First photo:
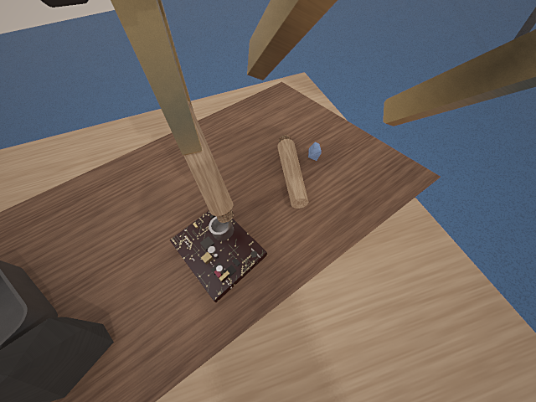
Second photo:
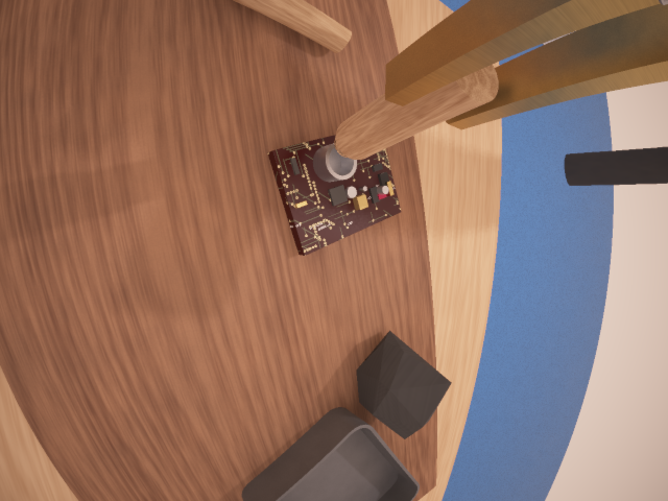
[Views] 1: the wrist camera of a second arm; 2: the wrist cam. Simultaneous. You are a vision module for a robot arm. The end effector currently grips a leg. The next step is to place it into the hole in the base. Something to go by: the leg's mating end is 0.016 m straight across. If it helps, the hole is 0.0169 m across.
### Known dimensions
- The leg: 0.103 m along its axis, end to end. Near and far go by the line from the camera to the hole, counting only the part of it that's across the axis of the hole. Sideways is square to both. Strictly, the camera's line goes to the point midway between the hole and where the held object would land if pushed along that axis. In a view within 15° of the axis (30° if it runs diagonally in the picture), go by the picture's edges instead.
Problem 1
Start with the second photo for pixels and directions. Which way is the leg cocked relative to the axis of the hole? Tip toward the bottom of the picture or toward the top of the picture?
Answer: down
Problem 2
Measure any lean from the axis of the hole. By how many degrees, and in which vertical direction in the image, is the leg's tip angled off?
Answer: 5° down
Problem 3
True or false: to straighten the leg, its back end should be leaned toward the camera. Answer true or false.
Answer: false
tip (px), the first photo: [225, 217]
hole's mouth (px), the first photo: [219, 224]
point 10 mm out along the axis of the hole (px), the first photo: [216, 219]
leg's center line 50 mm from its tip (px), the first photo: [206, 173]
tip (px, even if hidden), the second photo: [347, 144]
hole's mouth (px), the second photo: [341, 160]
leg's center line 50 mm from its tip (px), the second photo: [390, 119]
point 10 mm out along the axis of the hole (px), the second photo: [352, 158]
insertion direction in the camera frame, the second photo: [-0.56, -0.07, 0.83]
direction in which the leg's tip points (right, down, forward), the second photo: [-0.31, -0.08, 0.95]
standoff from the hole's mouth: 7 mm
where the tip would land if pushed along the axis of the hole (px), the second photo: [340, 146]
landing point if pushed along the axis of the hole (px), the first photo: [227, 220]
